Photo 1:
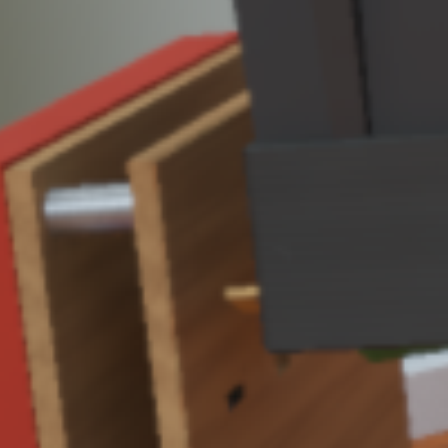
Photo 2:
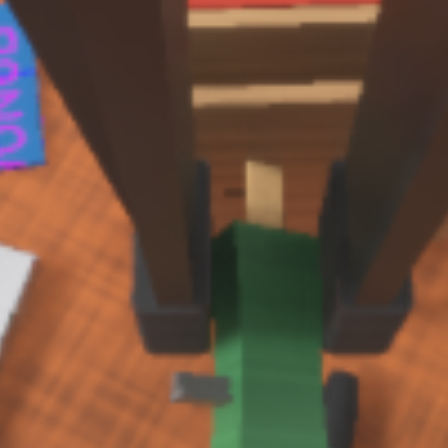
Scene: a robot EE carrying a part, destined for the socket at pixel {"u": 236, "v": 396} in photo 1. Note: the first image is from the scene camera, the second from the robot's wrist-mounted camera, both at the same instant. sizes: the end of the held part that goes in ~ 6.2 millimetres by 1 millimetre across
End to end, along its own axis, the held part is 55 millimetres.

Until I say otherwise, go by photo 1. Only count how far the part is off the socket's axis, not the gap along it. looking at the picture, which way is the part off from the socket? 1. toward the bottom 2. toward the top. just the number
2

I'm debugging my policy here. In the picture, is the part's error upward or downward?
Upward

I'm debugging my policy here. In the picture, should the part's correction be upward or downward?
Downward
